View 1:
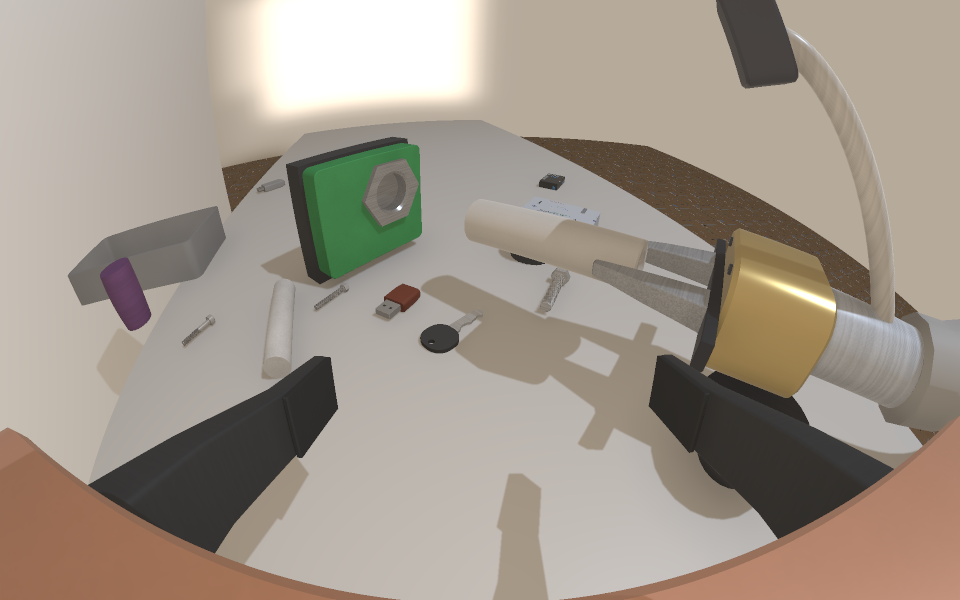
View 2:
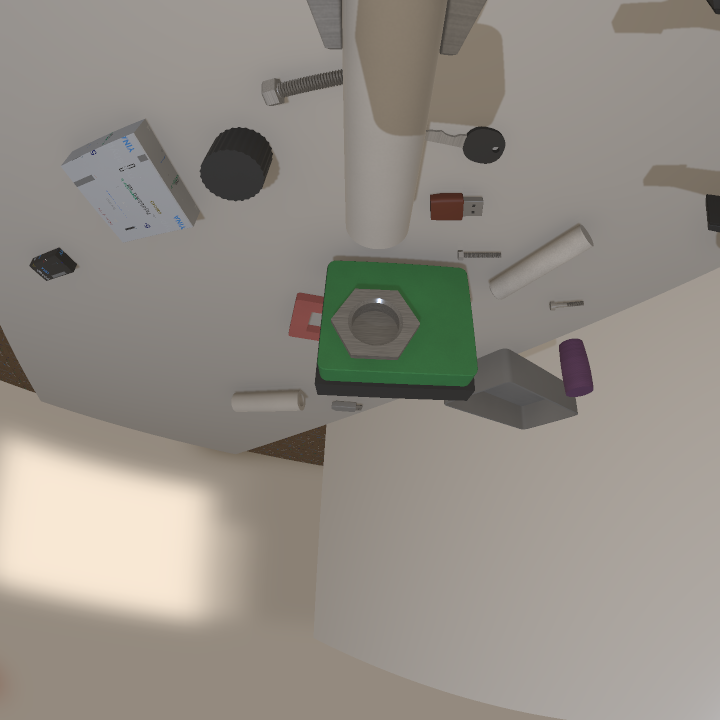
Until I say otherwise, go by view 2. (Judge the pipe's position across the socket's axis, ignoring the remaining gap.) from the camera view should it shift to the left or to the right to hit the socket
to the right
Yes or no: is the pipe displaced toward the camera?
No
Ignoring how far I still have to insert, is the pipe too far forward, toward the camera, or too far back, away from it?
It's too far back.
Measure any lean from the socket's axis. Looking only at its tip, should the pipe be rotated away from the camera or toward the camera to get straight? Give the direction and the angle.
Toward the camera, 4°
